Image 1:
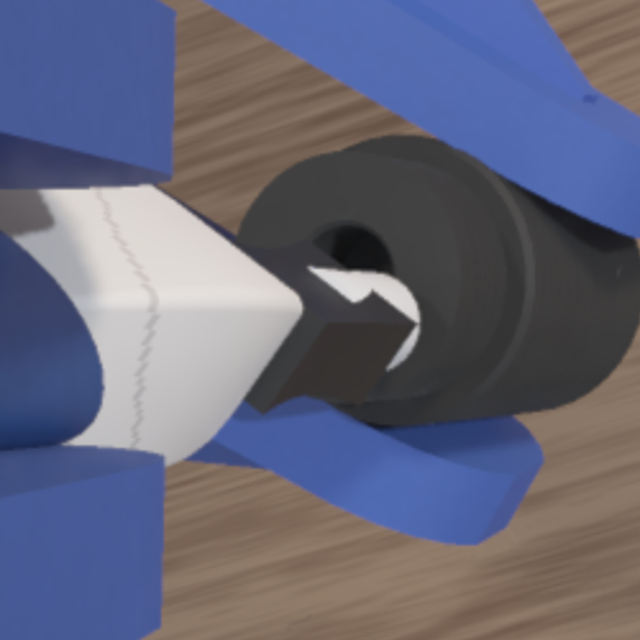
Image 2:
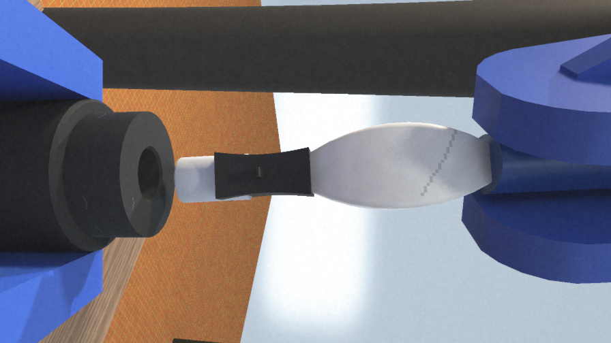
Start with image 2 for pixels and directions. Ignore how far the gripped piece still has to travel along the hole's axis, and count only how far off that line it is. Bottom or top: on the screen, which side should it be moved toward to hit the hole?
top
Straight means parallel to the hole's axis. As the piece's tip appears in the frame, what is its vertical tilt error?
Tip tilted down
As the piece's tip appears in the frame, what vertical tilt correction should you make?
Tip tilted up
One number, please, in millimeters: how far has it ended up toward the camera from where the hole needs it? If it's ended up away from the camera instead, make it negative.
-3.6 mm
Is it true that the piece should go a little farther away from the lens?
No
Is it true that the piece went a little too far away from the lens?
Yes
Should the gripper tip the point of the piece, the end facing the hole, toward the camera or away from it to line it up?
Away from it
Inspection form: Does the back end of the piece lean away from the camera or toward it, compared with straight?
The back end leans 4° away from the camera.
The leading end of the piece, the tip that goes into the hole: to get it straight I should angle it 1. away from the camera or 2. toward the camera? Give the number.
1
